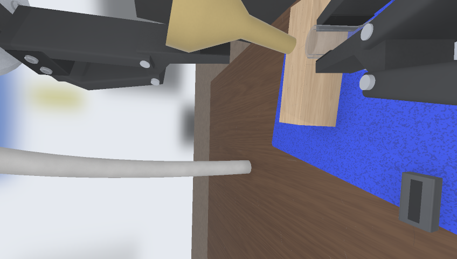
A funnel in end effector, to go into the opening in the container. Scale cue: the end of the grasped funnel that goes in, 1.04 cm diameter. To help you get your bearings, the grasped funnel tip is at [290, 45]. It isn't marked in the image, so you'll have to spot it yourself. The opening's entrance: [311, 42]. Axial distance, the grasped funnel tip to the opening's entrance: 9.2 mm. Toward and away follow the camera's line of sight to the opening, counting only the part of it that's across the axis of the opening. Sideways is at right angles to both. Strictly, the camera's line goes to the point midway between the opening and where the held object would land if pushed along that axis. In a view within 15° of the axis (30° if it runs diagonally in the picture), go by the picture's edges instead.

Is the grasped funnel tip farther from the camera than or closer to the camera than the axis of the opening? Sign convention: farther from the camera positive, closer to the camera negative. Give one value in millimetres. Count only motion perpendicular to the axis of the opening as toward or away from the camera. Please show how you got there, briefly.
Leading end at [290, 45], opening at [311, 42]
Gap along the axis ≈ 9.2 mm
Pushed straight in, it lands at [308, 46]
Its miss has a component of 2.8 px farther from the camera
Scale that way ≈ 0.85 px/mm
Offset = 2.8 / 0.85 = 3.3 mm
Answer: 3.3
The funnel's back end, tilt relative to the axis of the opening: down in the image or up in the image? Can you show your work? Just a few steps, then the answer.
Leading end at [290, 45]
50 mm back along its center line: [195, 6]
If it were straight, that would be at [192, 43]
The difference has a component of 35.0 px up in the image
At about 2.49 px/mm, that's 35.0 / 2.49 = 14.1 mm
Its back end leans asin(14.1 / 50) = 16° that way, so its leading end points down in the image
Answer: up
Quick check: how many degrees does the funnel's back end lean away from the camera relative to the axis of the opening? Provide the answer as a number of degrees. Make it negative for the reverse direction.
-15
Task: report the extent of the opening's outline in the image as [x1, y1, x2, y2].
[306, 29, 317, 54]
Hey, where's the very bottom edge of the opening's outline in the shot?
[309, 54]
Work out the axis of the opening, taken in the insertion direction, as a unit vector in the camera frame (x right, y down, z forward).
[1.00, 0.01, 0.04]
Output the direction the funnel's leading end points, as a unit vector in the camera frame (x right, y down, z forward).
[0.91, 0.16, 0.38]
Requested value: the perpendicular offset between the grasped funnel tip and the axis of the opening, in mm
3.9 mm
